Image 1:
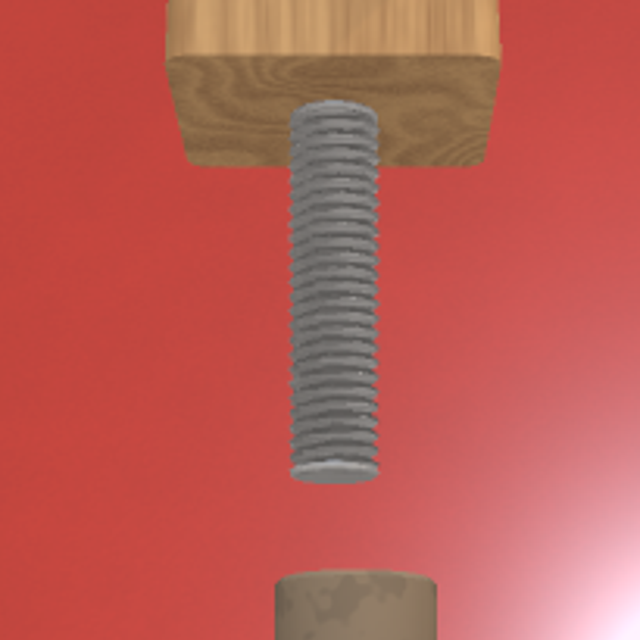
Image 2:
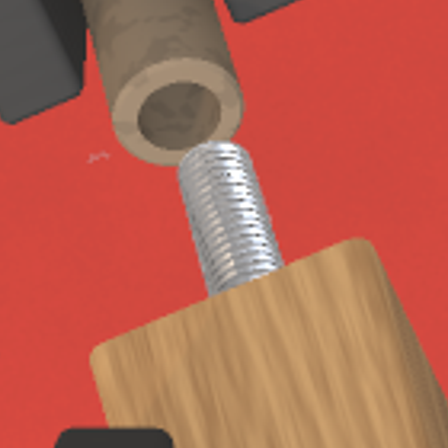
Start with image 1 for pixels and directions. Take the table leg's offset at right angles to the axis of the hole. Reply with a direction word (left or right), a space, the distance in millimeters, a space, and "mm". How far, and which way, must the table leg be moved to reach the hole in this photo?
right 1.4 mm

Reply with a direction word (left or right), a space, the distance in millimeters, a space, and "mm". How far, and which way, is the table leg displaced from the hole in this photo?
left 1.4 mm
